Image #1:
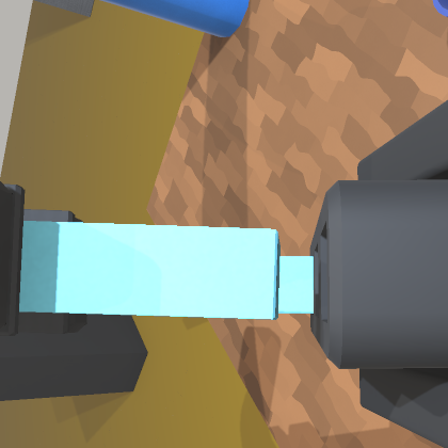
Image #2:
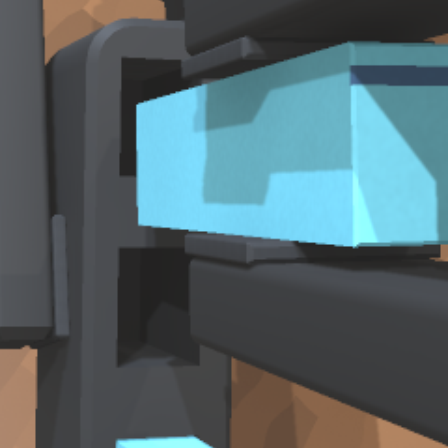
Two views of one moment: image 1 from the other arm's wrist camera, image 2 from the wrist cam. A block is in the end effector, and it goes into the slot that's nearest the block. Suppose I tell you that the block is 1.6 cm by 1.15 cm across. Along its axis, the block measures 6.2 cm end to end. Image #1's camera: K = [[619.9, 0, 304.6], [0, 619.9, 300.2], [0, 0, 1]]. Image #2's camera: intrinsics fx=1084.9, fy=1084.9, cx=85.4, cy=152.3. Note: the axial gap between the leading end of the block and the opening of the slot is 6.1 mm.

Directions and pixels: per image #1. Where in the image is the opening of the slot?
[323, 274]
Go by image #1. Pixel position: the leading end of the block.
[278, 278]
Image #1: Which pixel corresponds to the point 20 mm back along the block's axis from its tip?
[135, 273]
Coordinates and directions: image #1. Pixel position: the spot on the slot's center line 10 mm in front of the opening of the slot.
[246, 275]
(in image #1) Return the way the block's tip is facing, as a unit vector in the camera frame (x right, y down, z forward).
[1.00, 0.03, 0.02]
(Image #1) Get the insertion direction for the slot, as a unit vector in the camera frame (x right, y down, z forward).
[1.00, -0.01, 0.02]
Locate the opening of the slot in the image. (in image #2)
[161, 118]
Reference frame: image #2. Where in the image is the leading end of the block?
[177, 164]
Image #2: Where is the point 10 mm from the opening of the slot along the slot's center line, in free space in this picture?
[187, 113]
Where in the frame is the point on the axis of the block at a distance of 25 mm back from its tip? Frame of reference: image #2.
[246, 158]
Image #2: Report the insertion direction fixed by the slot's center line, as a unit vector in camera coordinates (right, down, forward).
[-0.27, 0.04, 0.96]
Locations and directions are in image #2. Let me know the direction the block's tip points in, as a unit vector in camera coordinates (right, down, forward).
[-0.23, 0.04, 0.97]
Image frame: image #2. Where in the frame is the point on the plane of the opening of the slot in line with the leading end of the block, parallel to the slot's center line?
[162, 165]
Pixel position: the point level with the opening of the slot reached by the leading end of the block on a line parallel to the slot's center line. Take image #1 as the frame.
[321, 278]
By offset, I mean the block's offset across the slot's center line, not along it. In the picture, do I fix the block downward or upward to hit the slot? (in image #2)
Fix it upward in the picture.
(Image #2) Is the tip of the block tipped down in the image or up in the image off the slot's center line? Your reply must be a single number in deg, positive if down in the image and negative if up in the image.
0
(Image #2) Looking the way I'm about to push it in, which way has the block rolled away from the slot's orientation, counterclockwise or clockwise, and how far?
Counterclockwise, 2°.
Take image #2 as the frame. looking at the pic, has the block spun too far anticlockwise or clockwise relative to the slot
anticlockwise
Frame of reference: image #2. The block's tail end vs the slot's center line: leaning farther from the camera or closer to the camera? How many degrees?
2 deg closer
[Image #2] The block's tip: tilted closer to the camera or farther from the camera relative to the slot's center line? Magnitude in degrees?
2 deg farther
